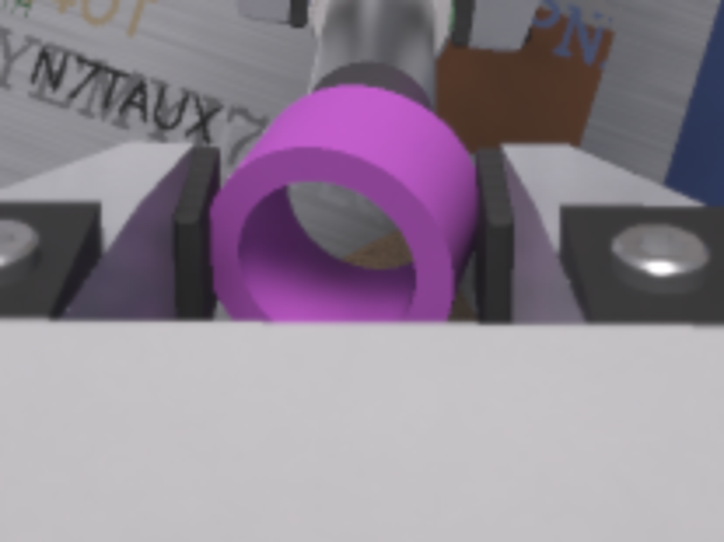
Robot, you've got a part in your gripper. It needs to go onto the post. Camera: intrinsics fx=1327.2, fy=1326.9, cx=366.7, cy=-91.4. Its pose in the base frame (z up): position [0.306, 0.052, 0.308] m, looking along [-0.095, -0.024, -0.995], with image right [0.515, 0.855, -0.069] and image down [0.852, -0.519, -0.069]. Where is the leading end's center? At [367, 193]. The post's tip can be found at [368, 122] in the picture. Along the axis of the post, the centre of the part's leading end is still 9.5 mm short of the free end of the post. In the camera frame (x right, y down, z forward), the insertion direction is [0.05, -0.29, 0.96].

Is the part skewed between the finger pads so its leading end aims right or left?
Right

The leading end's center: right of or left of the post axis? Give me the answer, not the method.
Right

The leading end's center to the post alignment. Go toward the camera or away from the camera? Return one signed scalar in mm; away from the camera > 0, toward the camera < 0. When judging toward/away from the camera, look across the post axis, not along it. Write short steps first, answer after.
Leading end at [367, 193], post at [368, 122]
Gap along the axis ≈ 9.5 mm
Pushed straight on, it lands at [372, 148]
Its miss has a component of 25.0 px away from the camera
Scale that way ≈ 8.81 px/mm
Offset = 25.0 / 8.81 = 2.8 mm
Final answer: -2.8

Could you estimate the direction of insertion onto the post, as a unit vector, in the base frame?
[-0.31, 0.17, -0.94]

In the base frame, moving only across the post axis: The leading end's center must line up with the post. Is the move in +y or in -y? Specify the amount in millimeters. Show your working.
Move right ≈ -0.6 mm, along [0.61, 0.79, -0.06]
Move away from the camera ≈ -2.8 mm, along [0.73, -0.58, -0.35]
y: -0.6 × 0.79 + -2.8 × -0.58 = 1.2 mm
Final answer: +y, 1.2 mm

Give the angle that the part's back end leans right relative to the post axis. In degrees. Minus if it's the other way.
-13

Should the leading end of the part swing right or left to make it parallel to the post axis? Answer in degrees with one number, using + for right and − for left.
-13

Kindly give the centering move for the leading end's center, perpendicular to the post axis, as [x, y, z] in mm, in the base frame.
[-2.5, 1.1, 1.0]

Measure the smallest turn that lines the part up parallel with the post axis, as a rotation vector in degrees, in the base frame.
[-10, 7, 5]

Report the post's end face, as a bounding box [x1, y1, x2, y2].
[303, 61, 434, 181]

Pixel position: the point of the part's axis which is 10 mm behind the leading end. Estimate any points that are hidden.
[336, 246]

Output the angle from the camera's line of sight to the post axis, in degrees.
26 degrees

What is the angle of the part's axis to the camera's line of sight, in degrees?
32 degrees

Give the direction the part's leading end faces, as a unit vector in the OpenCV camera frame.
[0.27, -0.28, 0.92]

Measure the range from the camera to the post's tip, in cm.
13.8 cm
